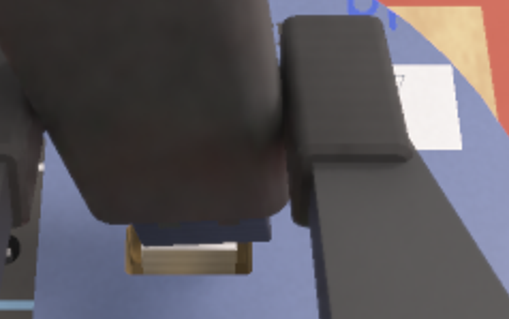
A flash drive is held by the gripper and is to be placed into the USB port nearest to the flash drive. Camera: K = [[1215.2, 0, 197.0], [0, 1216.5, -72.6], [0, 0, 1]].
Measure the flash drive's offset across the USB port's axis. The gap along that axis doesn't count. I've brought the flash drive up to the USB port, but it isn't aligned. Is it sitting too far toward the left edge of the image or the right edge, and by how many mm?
The right edge, 1.7 mm
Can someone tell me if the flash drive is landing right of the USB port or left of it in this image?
It's landing right of it.
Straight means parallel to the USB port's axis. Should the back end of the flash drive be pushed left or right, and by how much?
Right, 7°
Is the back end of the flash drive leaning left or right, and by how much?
Left, 7°
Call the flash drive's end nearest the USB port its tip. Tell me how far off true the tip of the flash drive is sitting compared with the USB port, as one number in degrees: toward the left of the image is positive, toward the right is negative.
-7°
